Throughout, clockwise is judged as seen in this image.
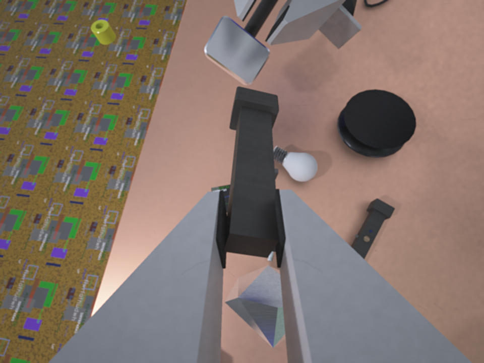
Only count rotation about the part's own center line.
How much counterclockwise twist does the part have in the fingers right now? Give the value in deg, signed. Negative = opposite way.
-14

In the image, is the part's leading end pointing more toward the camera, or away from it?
Away
